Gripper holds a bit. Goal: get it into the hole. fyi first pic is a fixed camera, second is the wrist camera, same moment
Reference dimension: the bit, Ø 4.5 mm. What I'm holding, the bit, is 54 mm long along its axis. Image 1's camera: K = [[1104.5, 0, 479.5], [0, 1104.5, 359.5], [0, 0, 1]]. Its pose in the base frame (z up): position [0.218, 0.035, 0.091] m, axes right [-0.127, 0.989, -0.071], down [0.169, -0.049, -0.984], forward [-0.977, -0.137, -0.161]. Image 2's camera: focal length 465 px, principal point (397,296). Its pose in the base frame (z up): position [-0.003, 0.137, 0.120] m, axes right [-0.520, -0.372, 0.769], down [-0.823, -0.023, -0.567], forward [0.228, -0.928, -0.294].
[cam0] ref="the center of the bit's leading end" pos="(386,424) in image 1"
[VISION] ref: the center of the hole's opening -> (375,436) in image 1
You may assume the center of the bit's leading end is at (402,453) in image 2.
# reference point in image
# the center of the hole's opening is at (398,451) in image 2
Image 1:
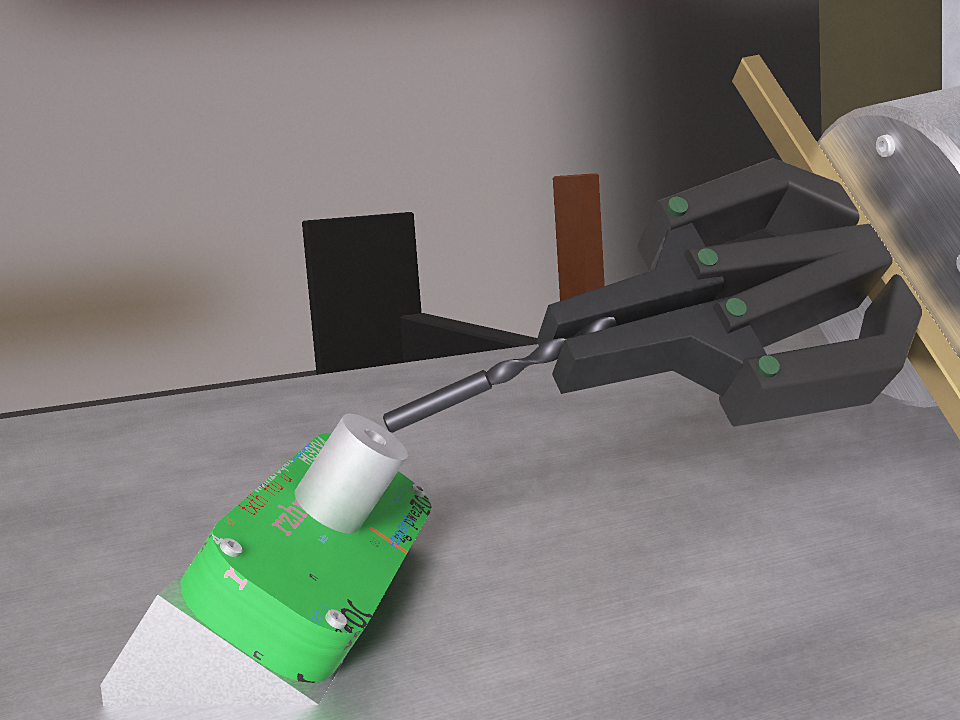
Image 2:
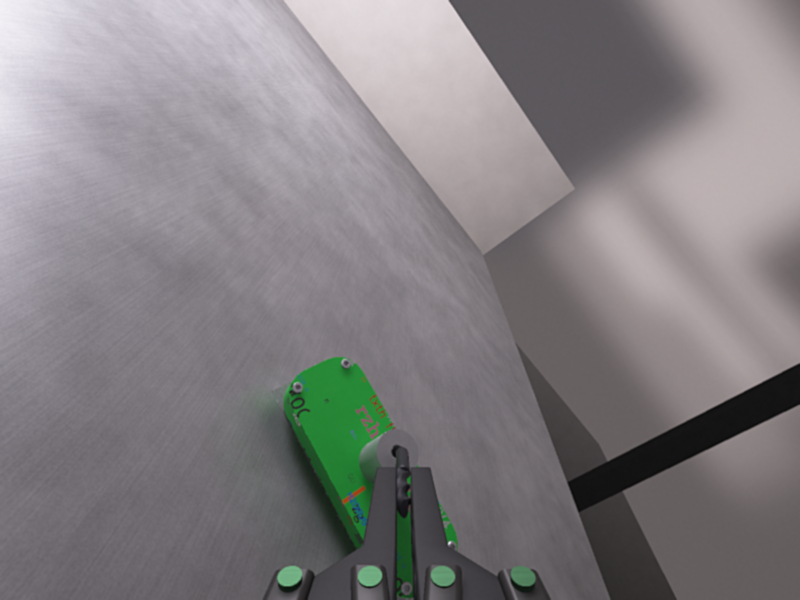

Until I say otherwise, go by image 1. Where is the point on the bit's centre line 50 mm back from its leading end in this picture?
(597,330)
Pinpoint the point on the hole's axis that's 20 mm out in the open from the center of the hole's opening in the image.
(424,361)
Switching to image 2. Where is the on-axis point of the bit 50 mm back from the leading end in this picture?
(404,502)
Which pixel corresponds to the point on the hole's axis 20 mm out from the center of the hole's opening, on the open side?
(421,440)
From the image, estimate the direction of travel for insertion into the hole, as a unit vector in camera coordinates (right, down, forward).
[-0.38, 0.46, 0.80]
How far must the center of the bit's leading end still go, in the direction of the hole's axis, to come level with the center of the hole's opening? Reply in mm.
3.4 mm
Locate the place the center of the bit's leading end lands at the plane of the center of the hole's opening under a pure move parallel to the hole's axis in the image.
(398,454)
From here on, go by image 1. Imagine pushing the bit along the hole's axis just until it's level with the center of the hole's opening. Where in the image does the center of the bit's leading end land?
(378,436)
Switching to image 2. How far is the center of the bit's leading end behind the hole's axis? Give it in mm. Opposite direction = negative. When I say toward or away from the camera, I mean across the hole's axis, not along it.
-0.4
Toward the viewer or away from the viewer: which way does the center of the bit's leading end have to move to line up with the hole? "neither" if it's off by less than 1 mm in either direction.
neither
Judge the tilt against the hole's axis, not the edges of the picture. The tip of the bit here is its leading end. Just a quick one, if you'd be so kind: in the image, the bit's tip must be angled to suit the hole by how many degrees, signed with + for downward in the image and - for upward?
+12°
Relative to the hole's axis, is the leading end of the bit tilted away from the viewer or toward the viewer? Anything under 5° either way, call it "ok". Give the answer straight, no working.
Away
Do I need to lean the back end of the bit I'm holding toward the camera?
No.
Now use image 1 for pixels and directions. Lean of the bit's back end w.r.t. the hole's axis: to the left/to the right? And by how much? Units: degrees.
Right, 32°
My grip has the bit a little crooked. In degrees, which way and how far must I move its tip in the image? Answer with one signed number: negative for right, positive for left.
-32°
